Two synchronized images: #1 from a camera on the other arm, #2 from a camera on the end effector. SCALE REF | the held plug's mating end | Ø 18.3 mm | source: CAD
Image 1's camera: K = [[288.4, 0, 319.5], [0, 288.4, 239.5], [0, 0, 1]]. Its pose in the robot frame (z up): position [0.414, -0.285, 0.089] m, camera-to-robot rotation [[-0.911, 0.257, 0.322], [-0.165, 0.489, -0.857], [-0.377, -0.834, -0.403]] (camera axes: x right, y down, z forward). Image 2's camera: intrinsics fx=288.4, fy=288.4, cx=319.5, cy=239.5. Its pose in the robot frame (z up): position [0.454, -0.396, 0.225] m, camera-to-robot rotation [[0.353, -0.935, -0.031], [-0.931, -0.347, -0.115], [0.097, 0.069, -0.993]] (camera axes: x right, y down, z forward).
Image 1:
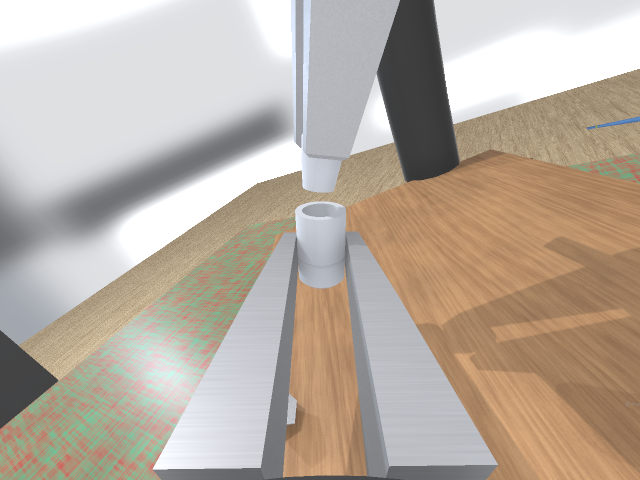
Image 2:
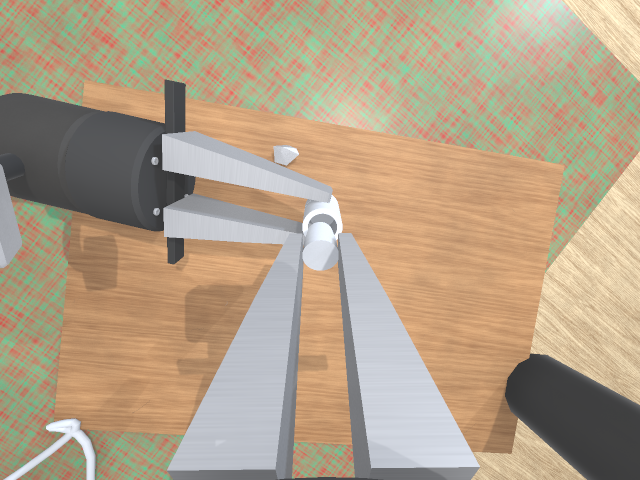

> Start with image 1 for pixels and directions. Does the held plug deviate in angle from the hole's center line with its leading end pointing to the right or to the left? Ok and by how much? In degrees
6.8 degrees left

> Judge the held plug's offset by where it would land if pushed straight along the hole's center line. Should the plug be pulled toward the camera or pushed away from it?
pushed

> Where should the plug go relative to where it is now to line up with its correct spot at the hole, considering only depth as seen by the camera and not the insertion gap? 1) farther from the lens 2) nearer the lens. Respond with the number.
1

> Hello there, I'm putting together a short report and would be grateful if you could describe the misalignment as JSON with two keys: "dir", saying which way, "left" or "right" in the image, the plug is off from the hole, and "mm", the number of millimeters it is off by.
{"dir": "left", "mm": 0.9}

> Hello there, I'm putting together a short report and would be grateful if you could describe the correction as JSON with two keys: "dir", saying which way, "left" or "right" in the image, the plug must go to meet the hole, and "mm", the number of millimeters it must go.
{"dir": "right", "mm": 0.9}

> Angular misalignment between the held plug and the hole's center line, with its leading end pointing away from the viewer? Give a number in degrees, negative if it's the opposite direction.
-2.1

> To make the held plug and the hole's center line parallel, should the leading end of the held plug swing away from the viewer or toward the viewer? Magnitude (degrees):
2.1 degrees away
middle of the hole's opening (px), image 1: (320, 209)
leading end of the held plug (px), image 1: (318, 188)
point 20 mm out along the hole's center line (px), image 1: (319, 169)
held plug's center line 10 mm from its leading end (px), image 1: (320, 166)
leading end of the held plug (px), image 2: (319, 233)
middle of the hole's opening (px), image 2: (322, 227)
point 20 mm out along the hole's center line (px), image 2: (322, 240)
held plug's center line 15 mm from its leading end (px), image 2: (320, 246)
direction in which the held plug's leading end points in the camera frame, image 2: [-0.02, -0.53, 0.85]
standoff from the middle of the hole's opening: 11.8 mm
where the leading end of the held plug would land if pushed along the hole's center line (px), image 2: (319, 225)
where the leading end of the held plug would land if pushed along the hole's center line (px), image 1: (318, 211)

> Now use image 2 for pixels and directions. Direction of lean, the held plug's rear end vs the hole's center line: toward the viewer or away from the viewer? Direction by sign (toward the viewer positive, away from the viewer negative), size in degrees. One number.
-7.1

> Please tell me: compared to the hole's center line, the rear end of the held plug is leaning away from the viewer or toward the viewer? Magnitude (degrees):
7.1 degrees away

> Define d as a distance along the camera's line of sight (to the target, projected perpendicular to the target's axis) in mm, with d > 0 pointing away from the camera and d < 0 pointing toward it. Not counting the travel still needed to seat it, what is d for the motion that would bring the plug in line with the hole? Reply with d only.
1.3

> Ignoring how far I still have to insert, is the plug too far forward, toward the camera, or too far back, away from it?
It's too far forward.
